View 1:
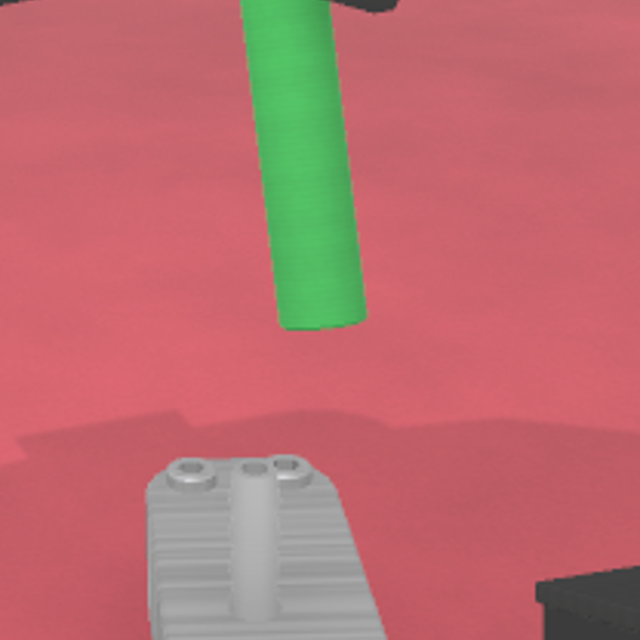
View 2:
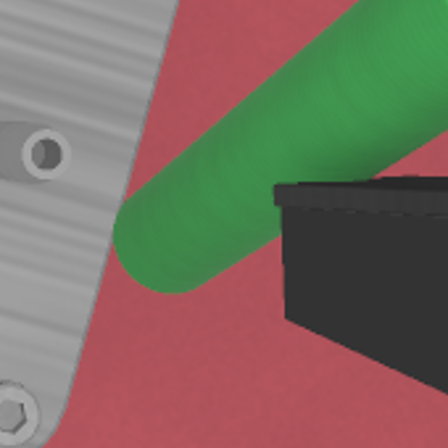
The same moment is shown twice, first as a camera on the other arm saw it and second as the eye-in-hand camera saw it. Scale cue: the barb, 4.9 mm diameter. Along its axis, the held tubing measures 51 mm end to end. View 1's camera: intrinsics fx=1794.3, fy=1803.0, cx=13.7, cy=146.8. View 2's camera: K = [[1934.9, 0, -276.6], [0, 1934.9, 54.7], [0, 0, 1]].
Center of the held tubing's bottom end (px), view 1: (323, 324)
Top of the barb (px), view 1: (254, 468)
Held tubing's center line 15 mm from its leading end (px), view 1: (303, 152)
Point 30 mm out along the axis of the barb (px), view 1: (255, 155)
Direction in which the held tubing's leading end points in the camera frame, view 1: [0.12, 0.99, 0.01]
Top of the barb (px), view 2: (46, 154)
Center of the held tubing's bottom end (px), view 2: (166, 240)
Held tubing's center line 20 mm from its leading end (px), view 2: (268, 164)
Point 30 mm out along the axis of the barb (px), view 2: (175, 168)
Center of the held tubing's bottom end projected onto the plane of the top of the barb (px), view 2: (99, 225)
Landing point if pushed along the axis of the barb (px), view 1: (321, 487)
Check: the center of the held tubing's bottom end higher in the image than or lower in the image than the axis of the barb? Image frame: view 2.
Lower
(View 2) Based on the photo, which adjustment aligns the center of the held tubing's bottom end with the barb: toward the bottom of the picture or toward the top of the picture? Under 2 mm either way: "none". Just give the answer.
Up
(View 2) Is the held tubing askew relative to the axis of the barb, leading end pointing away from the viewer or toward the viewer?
Away
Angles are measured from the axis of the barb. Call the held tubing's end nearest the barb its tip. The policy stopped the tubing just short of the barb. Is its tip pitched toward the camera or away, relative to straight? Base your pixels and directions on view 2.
Its tip is pitched away from the camera.
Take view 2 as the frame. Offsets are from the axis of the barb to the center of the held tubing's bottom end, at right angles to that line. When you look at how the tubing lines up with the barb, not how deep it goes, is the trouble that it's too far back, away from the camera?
Yes
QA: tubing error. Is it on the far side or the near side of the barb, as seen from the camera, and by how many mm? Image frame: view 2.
Far side, 5.0 mm
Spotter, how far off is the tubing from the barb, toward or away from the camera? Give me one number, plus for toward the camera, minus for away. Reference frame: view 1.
+3.3 mm
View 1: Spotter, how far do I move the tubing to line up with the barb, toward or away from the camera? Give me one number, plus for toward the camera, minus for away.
-3.3 mm
